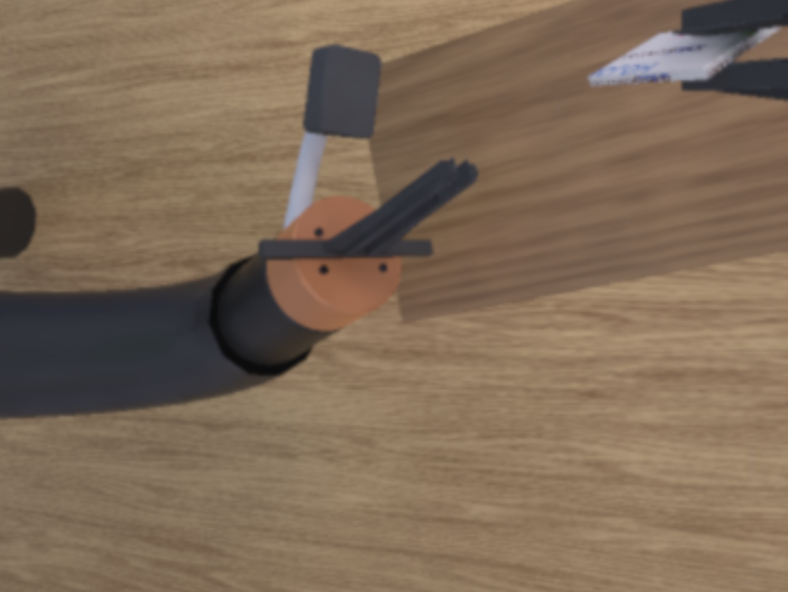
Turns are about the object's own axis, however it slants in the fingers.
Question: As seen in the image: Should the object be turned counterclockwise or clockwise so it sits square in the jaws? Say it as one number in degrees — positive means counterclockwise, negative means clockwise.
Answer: -26.8
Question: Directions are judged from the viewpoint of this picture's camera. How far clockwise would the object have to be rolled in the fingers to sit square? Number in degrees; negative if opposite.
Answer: +26.8
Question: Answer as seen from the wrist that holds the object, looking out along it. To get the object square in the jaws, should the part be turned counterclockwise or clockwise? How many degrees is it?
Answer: 26.8° clockwise
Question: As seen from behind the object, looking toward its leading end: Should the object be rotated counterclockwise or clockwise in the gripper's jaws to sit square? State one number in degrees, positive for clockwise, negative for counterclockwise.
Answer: +26.8
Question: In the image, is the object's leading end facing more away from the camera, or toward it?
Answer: away
